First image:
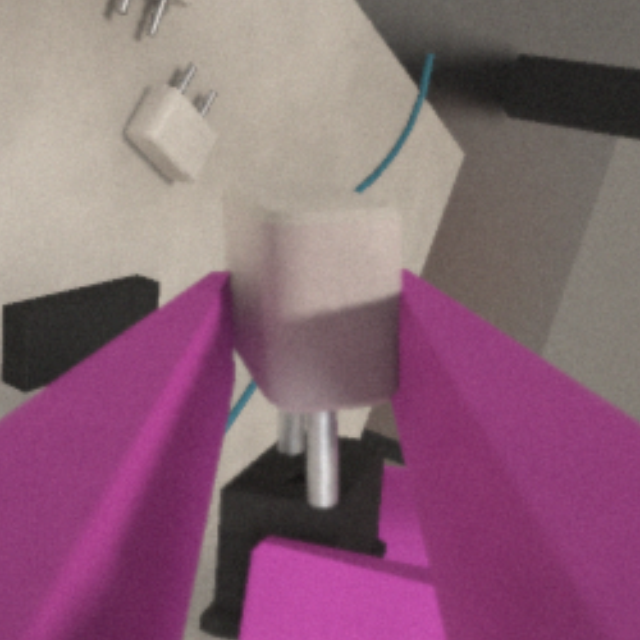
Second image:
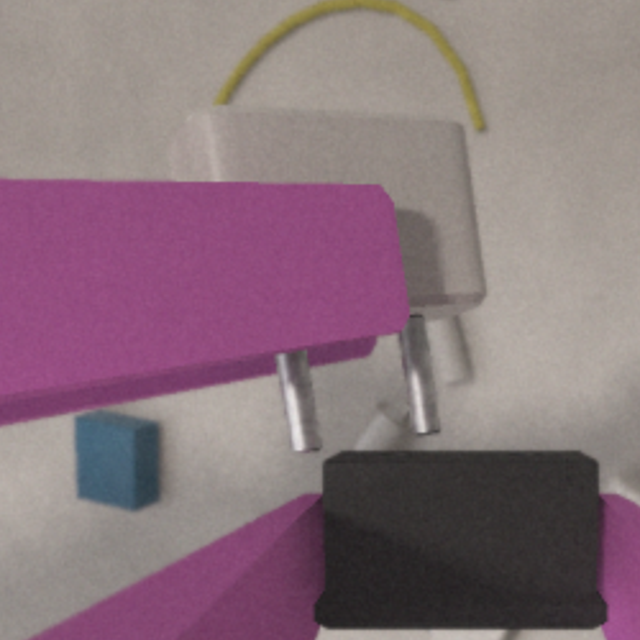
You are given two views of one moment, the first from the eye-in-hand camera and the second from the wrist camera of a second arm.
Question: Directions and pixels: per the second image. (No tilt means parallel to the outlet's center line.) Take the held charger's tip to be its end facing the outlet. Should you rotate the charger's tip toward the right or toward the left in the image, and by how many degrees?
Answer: Toward the left, 8°
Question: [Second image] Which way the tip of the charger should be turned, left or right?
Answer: It should be turned to the left.
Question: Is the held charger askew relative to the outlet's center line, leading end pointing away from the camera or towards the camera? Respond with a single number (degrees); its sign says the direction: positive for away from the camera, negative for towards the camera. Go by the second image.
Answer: -3
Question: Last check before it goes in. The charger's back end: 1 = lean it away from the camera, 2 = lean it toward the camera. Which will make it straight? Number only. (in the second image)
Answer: 2
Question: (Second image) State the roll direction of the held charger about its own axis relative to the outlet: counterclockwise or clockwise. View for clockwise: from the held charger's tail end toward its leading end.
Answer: Counterclockwise
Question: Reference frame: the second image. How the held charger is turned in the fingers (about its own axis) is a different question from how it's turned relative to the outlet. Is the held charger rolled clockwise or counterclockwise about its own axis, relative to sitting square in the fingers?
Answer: Counterclockwise
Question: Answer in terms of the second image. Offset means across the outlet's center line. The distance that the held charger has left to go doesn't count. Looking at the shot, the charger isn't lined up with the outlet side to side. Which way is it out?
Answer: Left
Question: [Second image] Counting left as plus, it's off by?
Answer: 13.3 mm
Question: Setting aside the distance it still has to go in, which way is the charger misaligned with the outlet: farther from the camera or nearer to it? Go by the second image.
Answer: Nearer
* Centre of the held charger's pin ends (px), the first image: (306, 475)
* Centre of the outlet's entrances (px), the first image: (312, 461)
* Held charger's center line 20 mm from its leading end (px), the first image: (304, 350)
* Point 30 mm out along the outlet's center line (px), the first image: (325, 285)
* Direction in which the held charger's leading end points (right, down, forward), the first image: [0.01, 0.97, 0.24]
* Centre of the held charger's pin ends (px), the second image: (369, 443)
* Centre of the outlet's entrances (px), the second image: (460, 454)
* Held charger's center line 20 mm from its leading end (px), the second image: (347, 303)
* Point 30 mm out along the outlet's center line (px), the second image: (460, 241)
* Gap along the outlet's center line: 1.7 mm
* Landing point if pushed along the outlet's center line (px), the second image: (369, 455)
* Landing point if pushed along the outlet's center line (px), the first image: (305, 486)
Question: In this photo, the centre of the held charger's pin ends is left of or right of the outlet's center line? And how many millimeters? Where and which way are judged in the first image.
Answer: 0.8 mm left
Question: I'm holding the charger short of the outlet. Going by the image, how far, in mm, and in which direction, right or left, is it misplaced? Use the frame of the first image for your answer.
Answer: 0.8 mm, left
